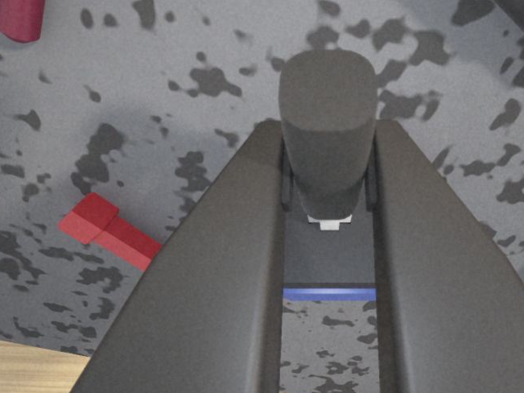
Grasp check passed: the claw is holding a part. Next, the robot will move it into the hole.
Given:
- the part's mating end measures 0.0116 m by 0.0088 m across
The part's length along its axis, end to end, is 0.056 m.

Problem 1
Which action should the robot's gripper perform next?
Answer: It's lined up and straight, so slide it straight in.

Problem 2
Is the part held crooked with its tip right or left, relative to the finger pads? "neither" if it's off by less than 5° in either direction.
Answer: neither
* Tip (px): [329, 211]
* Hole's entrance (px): [329, 211]
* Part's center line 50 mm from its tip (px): [328, 112]
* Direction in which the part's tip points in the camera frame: [0.02, 0.40, 0.92]
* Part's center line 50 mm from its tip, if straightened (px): [329, 112]
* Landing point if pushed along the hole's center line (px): [329, 211]
